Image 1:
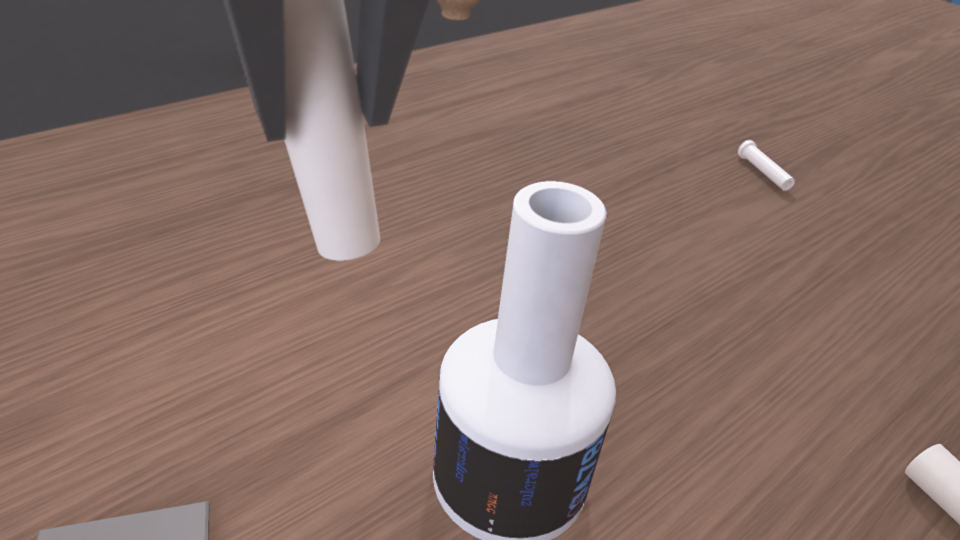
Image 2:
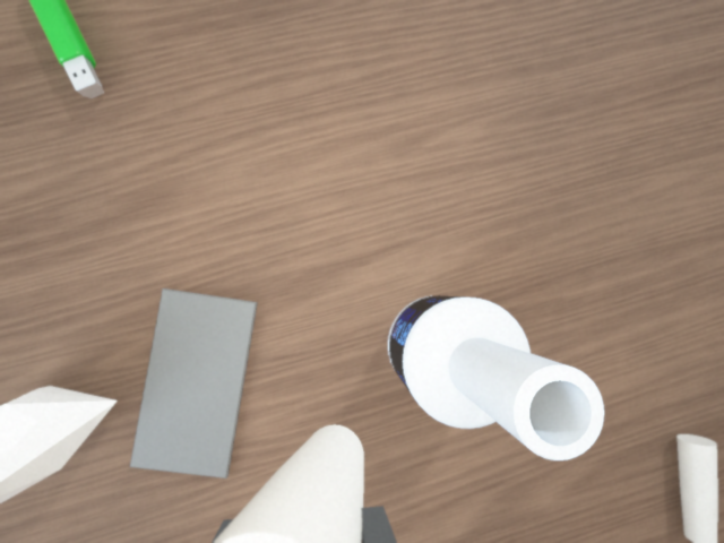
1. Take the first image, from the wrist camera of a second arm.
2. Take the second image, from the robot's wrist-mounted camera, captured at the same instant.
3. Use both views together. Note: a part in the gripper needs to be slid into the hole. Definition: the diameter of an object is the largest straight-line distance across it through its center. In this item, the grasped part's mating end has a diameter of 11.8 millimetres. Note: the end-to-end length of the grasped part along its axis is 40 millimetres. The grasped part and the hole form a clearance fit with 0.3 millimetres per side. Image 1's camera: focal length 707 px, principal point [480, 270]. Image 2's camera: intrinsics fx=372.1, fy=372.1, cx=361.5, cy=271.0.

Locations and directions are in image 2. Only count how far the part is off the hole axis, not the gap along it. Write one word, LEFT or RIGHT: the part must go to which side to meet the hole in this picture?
RIGHT
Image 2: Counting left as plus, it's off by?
42.8 mm
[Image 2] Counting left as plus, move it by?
-42.8 mm
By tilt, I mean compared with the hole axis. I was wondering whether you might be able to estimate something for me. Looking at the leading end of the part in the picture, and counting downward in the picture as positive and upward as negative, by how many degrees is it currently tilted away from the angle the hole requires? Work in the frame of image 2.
+8°
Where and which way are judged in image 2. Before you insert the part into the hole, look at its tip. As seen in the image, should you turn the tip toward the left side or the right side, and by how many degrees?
The left side, 7 degrees
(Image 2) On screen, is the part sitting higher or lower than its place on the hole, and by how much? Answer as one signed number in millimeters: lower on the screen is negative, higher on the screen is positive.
-5.0 mm
